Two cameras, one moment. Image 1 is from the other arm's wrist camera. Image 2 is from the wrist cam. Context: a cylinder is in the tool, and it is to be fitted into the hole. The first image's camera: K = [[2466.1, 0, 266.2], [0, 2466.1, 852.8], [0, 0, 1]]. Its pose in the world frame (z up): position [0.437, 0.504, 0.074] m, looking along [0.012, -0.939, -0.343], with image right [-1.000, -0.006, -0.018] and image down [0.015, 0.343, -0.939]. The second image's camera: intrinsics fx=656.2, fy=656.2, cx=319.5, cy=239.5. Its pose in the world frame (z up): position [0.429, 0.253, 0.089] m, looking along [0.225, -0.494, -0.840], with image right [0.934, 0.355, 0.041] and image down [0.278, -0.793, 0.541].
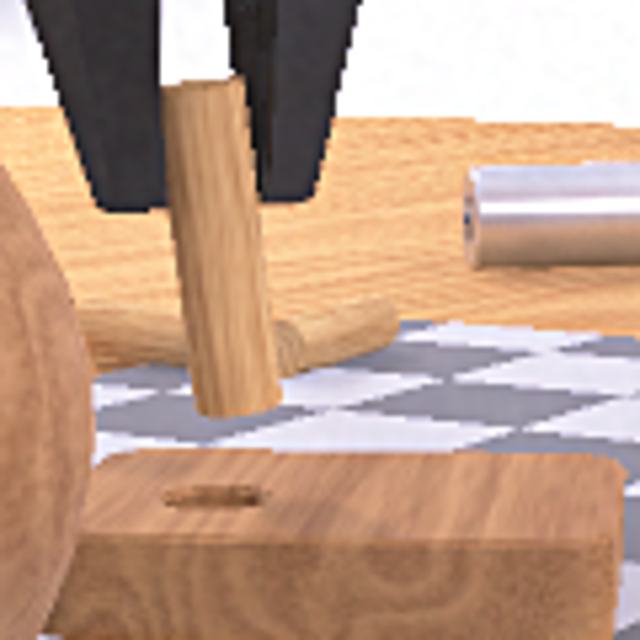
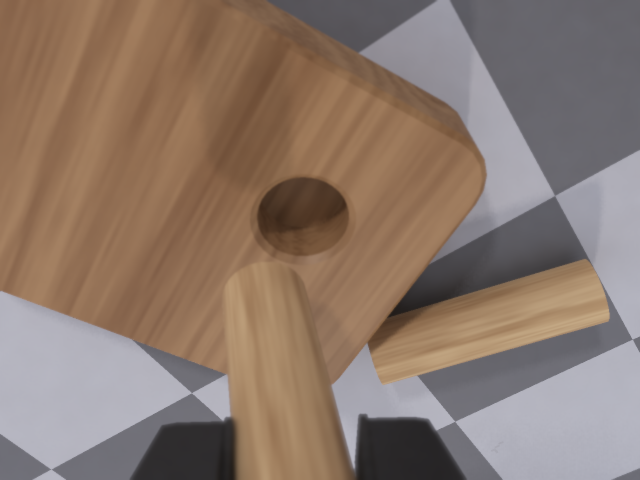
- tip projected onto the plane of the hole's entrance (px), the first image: [241, 485]
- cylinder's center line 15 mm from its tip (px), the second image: [277, 376]
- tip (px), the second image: [264, 297]
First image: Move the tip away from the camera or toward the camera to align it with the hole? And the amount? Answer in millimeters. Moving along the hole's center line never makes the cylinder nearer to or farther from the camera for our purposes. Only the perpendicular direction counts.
toward, 6.7 mm
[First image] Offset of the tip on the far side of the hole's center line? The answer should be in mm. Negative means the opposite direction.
6.7
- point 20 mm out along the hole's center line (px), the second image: [306, 314]
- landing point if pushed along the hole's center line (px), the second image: [266, 254]
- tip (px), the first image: [239, 405]
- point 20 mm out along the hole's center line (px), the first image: [210, 329]
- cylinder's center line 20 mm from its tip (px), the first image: [217, 240]
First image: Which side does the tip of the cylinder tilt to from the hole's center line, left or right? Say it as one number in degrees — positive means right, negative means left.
6
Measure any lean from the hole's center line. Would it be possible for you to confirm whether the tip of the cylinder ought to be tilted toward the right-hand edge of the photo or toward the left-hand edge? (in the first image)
It ought to be tilted toward the left-hand edge.
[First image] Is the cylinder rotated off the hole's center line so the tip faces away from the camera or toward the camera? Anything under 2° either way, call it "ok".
away
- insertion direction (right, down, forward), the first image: [0.02, 0.94, 0.34]
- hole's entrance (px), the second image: [303, 221]
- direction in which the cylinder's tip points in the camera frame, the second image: [-0.17, -0.50, 0.85]
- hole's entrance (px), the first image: [215, 497]
